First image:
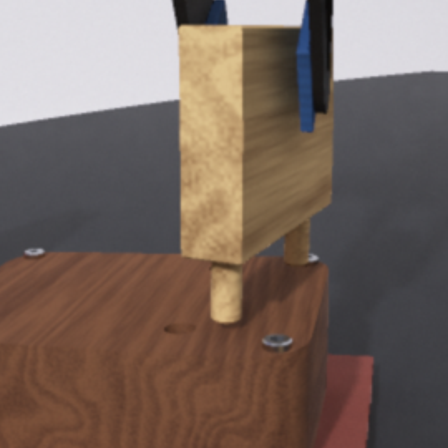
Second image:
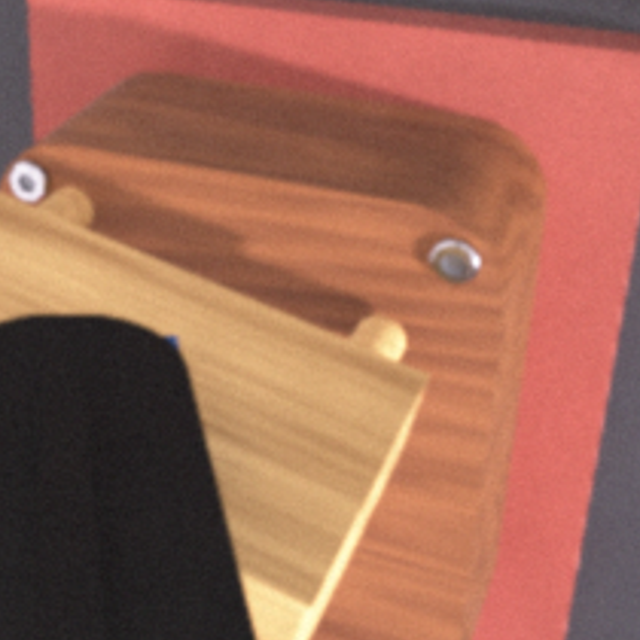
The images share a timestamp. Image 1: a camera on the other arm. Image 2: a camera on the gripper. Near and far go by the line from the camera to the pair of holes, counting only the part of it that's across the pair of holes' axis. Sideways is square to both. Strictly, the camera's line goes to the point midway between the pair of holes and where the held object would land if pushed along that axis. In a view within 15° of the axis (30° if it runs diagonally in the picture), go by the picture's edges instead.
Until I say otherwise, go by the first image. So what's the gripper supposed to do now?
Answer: Tilt the grasped panel's tail end 2.5° to the left, pivoting on its leading end. Turn it 12.3° anticlockwise, as seen from its tail end. Shift the grasped panel 12.8 mm to the left and 3.0 mm further from the camera. Then slide it straight in.
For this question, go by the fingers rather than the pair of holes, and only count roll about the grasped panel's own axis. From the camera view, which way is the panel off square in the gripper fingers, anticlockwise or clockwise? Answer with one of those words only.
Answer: clockwise
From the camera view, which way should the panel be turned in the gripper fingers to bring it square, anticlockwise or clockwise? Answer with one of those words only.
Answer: anticlockwise
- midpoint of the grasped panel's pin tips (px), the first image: (264, 289)
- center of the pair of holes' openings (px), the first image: (203, 295)
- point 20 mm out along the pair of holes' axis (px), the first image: (199, 201)
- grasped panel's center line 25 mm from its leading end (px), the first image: (267, 167)
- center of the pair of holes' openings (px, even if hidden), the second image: (221, 354)
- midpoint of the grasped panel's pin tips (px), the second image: (222, 268)
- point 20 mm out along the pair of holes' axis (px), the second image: (156, 440)
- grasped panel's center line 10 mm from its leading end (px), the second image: (189, 303)
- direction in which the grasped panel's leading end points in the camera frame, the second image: [0.45, -0.36, 0.82]
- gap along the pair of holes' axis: 2.0 mm
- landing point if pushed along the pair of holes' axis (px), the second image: (228, 261)
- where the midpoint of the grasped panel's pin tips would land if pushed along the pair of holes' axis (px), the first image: (264, 298)
